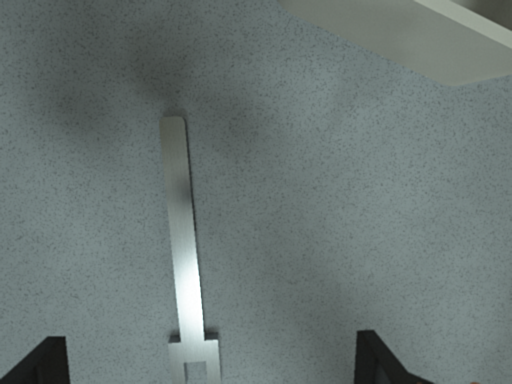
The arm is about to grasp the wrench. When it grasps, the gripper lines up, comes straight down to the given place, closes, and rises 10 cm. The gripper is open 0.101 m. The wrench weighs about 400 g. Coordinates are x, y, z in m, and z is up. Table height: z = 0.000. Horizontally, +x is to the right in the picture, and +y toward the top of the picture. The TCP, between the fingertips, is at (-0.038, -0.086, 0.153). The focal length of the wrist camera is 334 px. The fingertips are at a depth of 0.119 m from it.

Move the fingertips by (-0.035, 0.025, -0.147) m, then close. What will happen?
It's held firmly, and lifts cleanly.

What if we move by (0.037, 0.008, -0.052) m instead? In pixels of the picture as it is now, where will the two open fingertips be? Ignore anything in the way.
(195, 278) and (393, 275)

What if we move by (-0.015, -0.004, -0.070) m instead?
(105, 286) and (286, 283)

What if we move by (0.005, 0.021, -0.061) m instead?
(135, 246) and (328, 244)

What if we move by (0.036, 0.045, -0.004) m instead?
(170, 235) and (459, 232)

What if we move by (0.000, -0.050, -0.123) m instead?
(160, 311) and (296, 308)
